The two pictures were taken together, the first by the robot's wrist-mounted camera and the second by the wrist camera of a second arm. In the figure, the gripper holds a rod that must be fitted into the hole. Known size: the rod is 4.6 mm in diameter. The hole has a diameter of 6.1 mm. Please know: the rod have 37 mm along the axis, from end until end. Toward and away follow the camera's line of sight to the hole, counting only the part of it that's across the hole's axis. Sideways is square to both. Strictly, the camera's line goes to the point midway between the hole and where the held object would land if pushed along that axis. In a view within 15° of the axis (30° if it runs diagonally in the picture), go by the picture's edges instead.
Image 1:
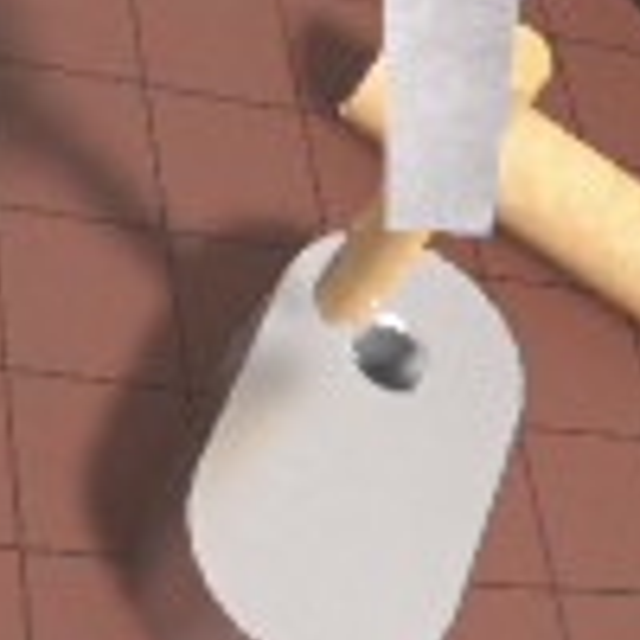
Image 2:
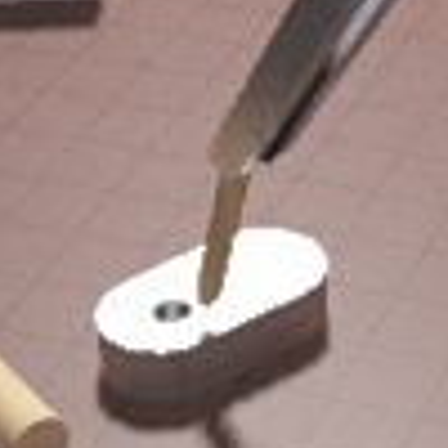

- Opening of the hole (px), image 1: (390, 353)
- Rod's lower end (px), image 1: (332, 310)
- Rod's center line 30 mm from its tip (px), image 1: (474, 114)
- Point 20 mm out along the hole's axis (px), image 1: (526, 202)
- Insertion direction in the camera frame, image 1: [-0.37, 0.64, 0.67]
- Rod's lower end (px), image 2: (205, 304)
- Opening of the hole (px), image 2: (171, 310)
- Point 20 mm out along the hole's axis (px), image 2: (164, 203)
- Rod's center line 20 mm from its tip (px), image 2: (231, 192)
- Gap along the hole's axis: 3.2 mm
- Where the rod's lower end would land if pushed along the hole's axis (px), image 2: (206, 321)
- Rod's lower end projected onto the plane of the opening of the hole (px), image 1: (313, 333)
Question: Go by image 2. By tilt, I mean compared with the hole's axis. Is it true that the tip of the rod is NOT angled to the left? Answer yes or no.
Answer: no
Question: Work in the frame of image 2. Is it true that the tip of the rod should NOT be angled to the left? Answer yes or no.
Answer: yes
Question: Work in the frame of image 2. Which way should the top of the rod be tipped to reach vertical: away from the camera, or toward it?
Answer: toward
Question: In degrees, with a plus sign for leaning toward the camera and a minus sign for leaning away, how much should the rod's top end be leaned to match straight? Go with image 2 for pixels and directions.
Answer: +3°
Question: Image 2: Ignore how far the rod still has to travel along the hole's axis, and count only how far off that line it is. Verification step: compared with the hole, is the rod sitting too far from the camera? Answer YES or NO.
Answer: NO
